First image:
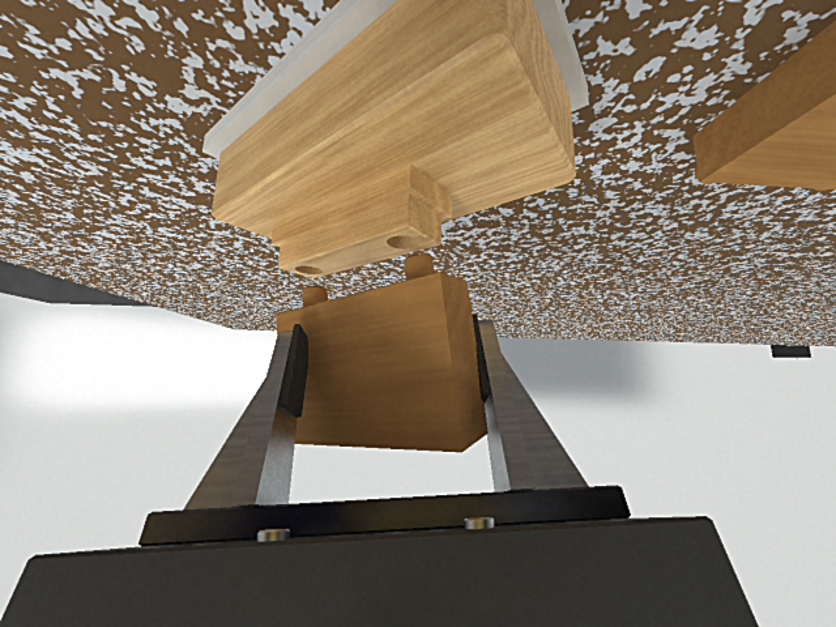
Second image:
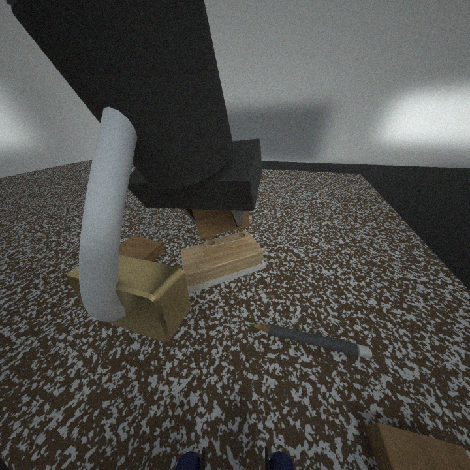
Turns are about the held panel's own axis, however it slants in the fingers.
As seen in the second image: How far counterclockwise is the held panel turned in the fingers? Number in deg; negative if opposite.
32

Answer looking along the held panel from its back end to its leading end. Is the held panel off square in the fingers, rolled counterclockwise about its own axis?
yes
